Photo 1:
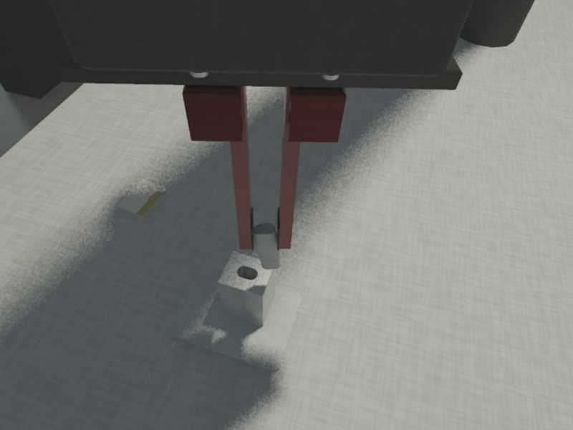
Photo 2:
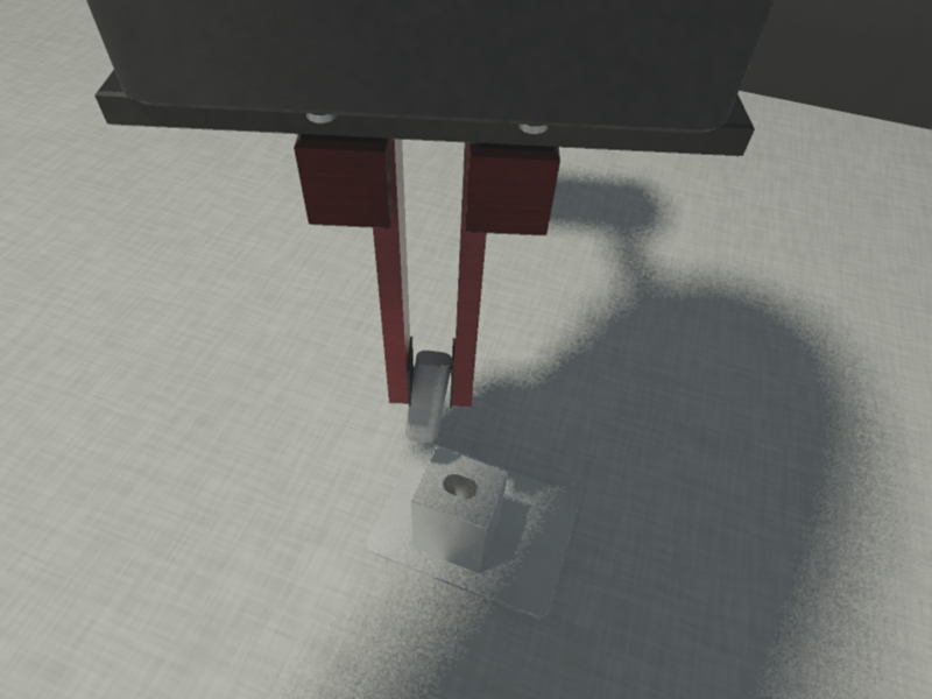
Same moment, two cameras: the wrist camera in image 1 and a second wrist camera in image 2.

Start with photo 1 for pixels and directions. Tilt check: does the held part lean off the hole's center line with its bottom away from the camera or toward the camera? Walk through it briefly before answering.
Bottom at (271, 264)
30 mm back along its center line: (264, 234)
If it were straight, that would be at (272, 228)
The difference has a component of 4.9 px toward the camera
At about 1.8 px/mm, that's 4.9 / 1.8 = 2.7 mm
Its tail end leans asin(2.7 / 30) = 5° that way, so its bottom points away from the camera
Final answer: Away
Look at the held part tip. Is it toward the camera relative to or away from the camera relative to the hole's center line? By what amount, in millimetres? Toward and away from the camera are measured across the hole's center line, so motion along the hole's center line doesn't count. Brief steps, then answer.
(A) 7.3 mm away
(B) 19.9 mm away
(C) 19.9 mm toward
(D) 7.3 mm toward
Photo 1: bottom at (271, 264), hole at (247, 272)
Photo 2: bottom at (421, 434), hole at (460, 485)
Let g be the gap along the axis, d the offset away from photo 1's camera, and s the offset to the right in photo 1
s ≈ 12.9 mm
In photo 1 it looks 3.2 mm out along the axis: 0.51 g + 0.86 d - 0.05 s = 3.2
In photo 2 it looks 14.5 mm out along the axis: 0.45 g - 0.89 d - 0.07 s = 14.5
Solving: g = 19.8 mm, d = -7.3 mm
Final answer: D
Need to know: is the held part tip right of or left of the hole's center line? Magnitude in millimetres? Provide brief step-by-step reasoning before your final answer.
Bottom at (271, 264), hole at (247, 272)
Gap along the axis ≈ 19.8 mm
Pushed straight in, it lands at (270, 283)
Its miss has a component of 23.4 px right
Scale that way ≈ 1.81 px/mm
Offset = 23.4 / 1.81 = 12.9 mm
Final answer: Right, 12.9 mm
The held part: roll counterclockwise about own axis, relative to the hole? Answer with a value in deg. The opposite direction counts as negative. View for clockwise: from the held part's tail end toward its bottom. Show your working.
Across its bottom, its midline runs from (261, 264) to (281, 263)
Matched to the hole, that would run from (262, 261) to (280, 266)
So it's rolled about 20° counterclockwise
Final answer: 20
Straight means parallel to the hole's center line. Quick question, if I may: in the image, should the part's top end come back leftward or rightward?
It should come back 6° rightward.
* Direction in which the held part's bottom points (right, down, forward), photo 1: [0.06, 0.55, 0.83]
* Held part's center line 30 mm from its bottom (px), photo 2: (432, 370)
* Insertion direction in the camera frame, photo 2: [-0.04, 0.63, 0.78]
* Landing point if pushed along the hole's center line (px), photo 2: (422, 465)
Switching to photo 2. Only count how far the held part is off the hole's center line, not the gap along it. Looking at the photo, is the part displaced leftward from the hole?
Yes
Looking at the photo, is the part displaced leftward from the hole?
Yes
